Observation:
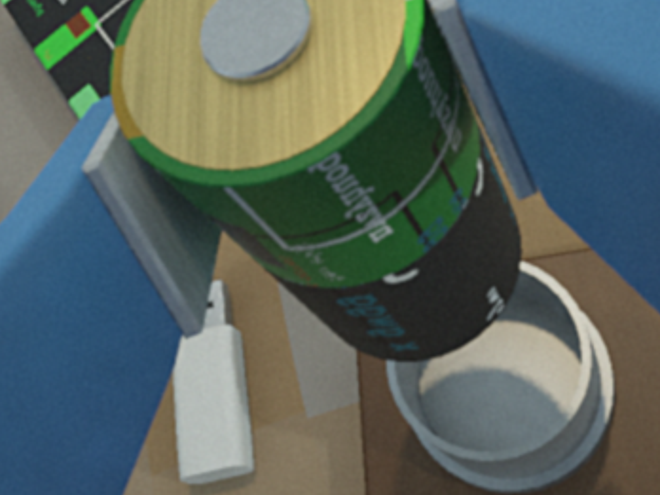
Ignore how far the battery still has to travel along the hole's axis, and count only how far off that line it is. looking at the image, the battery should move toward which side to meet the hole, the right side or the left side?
the right side
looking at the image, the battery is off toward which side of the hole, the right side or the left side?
the left side
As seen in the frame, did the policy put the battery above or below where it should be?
Above
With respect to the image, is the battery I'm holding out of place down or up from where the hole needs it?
up
